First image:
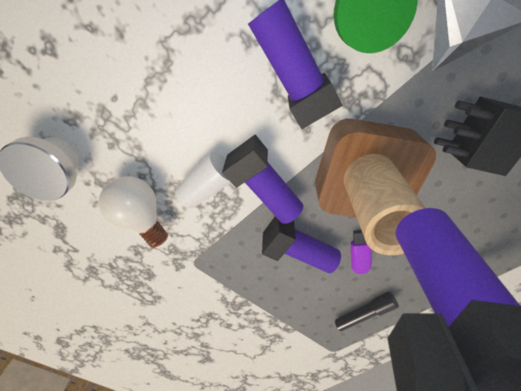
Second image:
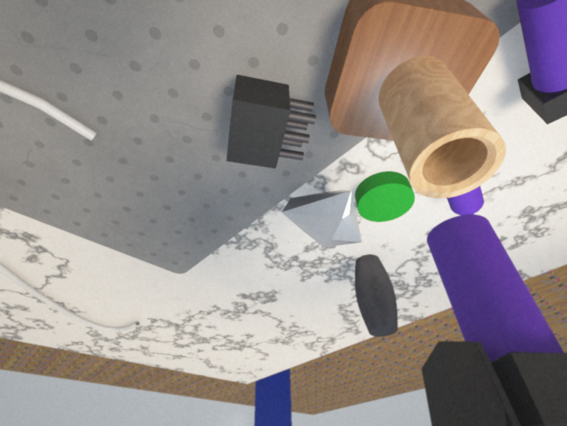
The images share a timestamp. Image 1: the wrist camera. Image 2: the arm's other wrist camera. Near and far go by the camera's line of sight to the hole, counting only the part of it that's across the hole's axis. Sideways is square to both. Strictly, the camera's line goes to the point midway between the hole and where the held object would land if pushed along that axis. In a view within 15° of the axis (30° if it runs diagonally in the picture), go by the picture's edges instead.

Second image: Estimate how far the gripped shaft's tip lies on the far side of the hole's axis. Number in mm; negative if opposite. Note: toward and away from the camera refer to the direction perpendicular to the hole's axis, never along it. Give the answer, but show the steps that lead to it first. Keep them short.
The second image: tip at (457, 233), hole at (456, 167)
The first image: tip at (422, 229), hole at (398, 231)
Let g be the gap along the axis, d the offset away from the second image's camera, and s the offset to the right in the second image
s ≈ -9.4 mm
In the second image it looks 21.5 mm out along the axis: 0.75 g + 0.66 d + 0.03 s = 21.5
In the first image it looks 2.8 mm out along the axis: 0.71 g - 0.71 d + 0.04 s = 2.8
Solving: g = 17.5 mm, d = 13.1 mm
=> +13.1
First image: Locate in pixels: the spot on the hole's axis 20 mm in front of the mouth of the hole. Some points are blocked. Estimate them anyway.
(414, 261)
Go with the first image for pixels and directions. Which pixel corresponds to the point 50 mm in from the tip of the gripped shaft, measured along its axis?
(499, 348)
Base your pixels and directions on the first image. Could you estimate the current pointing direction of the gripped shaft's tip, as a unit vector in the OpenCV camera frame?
[0.03, -0.56, 0.83]
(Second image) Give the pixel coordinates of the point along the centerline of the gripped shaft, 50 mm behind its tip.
(530, 387)
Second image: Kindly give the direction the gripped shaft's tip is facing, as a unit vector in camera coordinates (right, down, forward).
[-0.03, -0.75, 0.66]
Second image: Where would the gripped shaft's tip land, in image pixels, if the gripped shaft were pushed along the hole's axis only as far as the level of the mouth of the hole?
(440, 198)
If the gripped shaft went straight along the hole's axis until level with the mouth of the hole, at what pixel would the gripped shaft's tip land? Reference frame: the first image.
(406, 204)
